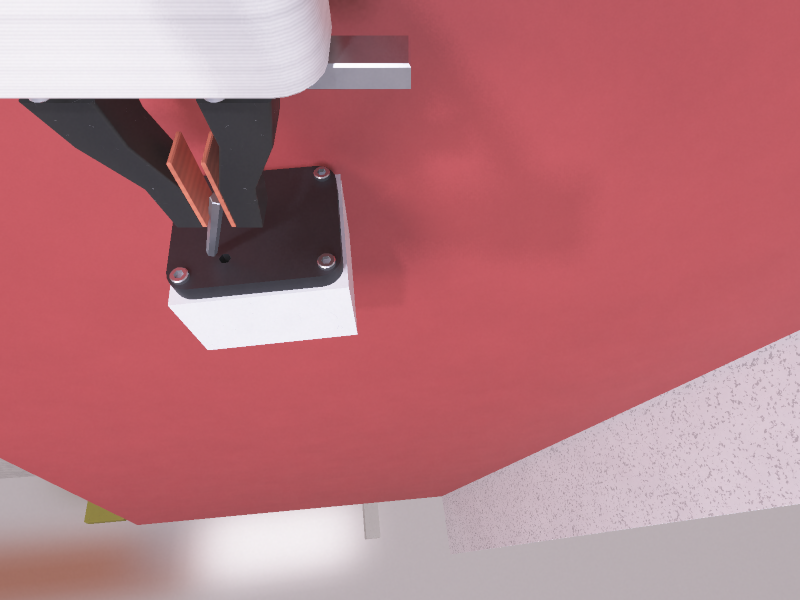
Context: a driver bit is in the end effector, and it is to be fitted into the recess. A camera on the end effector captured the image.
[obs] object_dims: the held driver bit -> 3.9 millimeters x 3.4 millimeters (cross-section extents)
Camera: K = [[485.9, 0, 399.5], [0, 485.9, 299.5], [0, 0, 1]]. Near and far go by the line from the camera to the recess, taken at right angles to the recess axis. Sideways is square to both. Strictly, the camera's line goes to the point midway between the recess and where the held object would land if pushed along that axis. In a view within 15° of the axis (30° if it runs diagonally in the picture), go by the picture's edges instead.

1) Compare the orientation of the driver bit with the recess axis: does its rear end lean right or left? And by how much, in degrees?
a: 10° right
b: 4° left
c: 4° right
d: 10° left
a
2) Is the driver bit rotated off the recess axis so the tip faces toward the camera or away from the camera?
Away
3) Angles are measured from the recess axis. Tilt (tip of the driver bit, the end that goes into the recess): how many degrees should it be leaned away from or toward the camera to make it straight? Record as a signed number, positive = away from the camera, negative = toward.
-25°
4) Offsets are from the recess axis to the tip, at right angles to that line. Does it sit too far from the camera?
Yes.
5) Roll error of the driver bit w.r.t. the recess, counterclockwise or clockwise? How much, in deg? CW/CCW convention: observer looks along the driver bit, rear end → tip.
Hard to tell from this view: somewhere between 26° clockwise and 2° counterclockwise. I'd look again from closer, or from another side.
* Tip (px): (211, 251)
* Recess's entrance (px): (225, 258)
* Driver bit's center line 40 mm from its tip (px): (215, 211)
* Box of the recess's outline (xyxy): [219, 253, 230, 263]
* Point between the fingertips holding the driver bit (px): (223, 212)
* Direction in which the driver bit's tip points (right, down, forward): [-0.38, 0.21, 0.90]
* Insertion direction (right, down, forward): [0.00, 0.48, 0.88]
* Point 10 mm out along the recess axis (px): (216, 242)
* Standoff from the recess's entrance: 3.0 mm
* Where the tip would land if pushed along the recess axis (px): (214, 256)
